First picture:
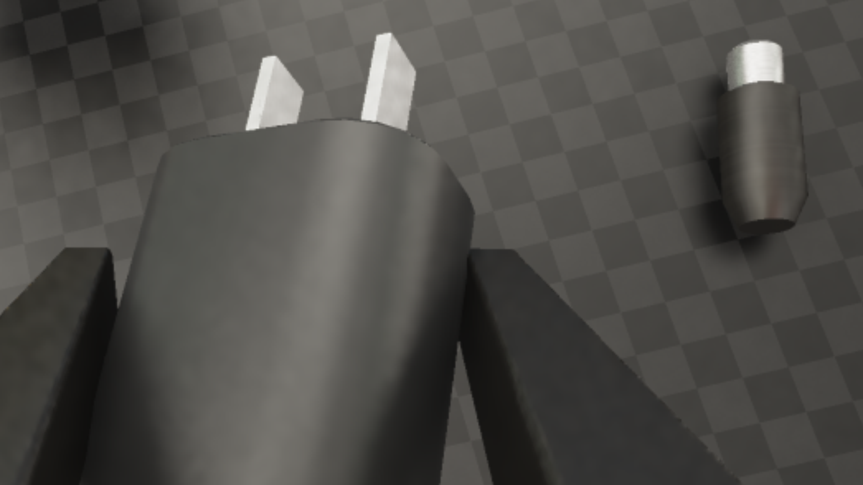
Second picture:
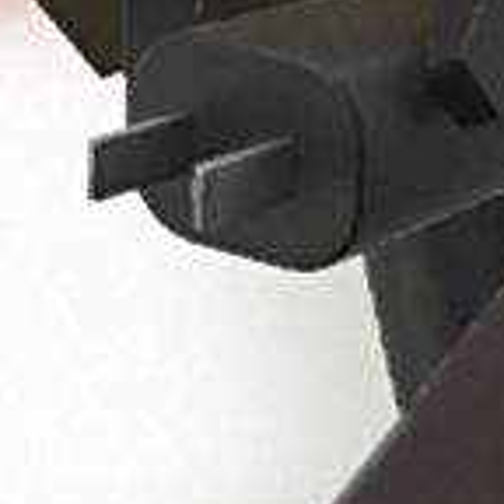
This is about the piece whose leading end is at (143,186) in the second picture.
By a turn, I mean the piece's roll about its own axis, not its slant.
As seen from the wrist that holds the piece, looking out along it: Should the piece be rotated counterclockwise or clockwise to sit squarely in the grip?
Clockwise
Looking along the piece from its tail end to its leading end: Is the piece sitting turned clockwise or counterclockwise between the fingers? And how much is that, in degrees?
Counterclockwise, 28.2°
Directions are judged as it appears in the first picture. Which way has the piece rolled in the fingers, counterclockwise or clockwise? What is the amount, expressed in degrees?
Counterclockwise, 28.2°
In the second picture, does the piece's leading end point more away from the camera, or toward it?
Toward
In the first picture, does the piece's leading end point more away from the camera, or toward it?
Away
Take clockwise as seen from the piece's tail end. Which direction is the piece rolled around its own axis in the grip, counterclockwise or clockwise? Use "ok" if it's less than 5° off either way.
Counterclockwise
